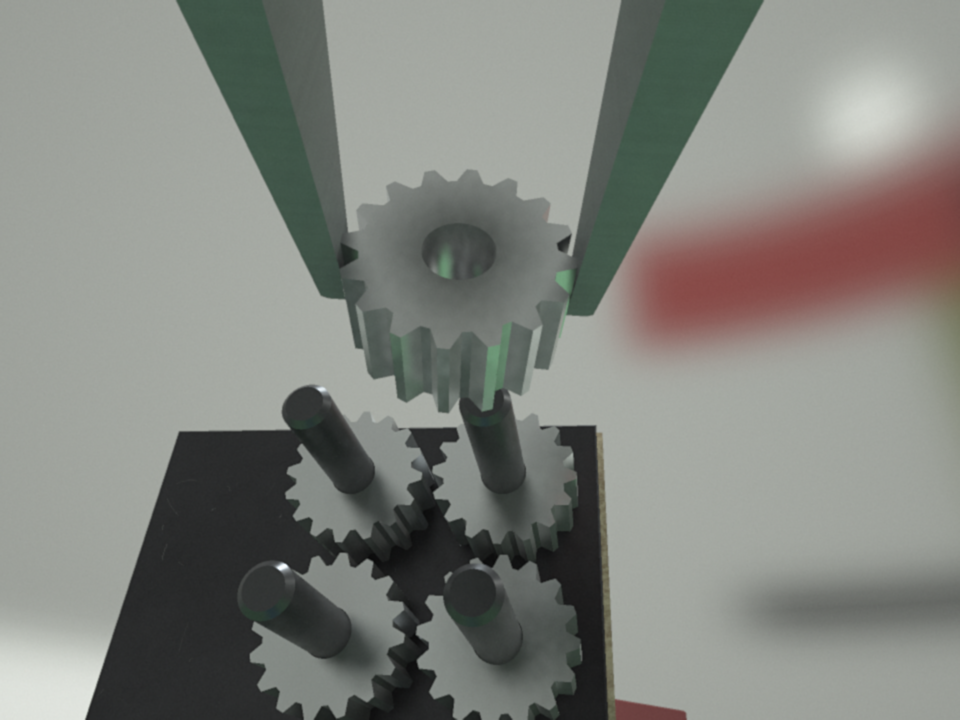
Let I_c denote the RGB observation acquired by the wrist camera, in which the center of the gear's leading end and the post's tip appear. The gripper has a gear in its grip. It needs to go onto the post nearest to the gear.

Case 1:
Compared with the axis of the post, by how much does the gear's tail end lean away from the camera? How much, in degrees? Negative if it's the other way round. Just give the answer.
-2.7

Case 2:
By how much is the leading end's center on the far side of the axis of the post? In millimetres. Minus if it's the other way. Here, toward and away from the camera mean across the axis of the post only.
0.8

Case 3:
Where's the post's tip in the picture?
x=484, y=399

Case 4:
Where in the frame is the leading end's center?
x=457, y=322

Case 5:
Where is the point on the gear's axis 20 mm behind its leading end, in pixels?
x=458, y=255

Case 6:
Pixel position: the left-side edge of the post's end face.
x=464, y=404

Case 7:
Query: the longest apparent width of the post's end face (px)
40 px

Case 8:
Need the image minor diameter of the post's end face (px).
34 px

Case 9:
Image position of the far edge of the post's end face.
x=479, y=383

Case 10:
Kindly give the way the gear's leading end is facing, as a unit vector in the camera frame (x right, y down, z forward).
[-0.04, 0.54, 0.84]

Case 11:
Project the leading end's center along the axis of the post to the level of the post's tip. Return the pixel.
x=478, y=398

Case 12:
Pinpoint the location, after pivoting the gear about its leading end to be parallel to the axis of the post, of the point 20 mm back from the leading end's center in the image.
x=438, y=255

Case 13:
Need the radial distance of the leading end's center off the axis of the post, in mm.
1.5 mm

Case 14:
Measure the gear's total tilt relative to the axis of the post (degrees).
10.3°
